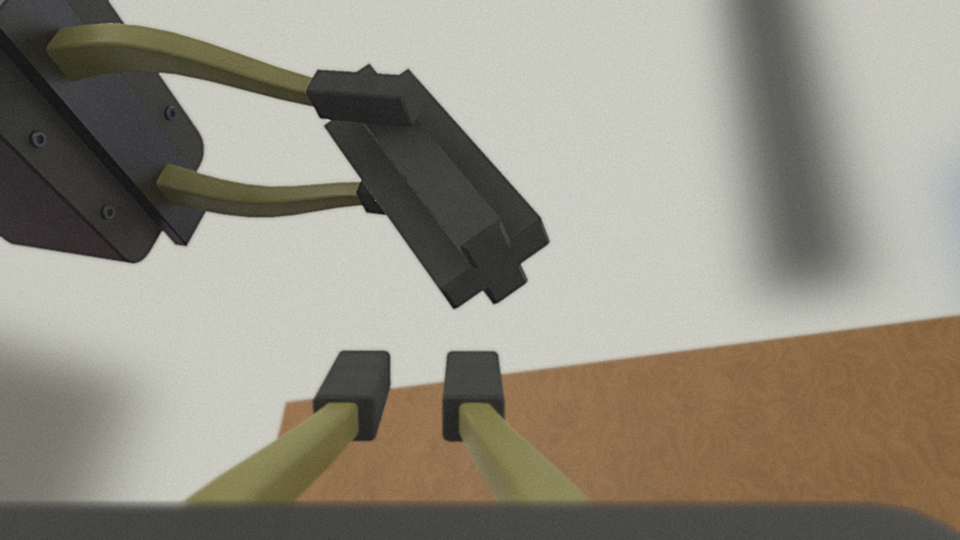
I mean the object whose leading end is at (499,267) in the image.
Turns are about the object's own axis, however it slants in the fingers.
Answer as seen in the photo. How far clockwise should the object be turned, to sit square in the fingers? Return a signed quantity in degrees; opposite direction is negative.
6
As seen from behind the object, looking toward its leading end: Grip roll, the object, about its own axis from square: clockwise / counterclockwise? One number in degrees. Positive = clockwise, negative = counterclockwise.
6
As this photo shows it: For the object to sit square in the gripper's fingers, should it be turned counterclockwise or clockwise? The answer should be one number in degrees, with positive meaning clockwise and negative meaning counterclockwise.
6
